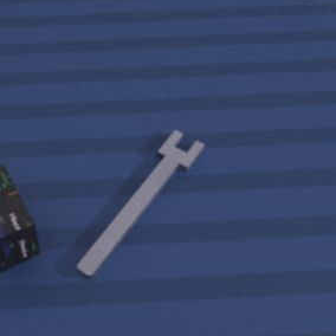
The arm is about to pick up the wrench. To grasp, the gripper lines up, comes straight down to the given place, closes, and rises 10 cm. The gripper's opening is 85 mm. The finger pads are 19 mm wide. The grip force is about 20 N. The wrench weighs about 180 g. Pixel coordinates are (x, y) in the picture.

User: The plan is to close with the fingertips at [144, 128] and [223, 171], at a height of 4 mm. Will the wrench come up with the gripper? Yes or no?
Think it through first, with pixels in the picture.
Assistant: Way in: clear.
The fingers overlap it by 4 mm from their tips.
Width at the pads: 31 mm
Once gripped, the pads press on it head-on.
Weight: about 180 g
Center of mass: [145, 194], 62 mm horizontally from the middle of where it's gripped
The pads can hold that.
Answer: Yes
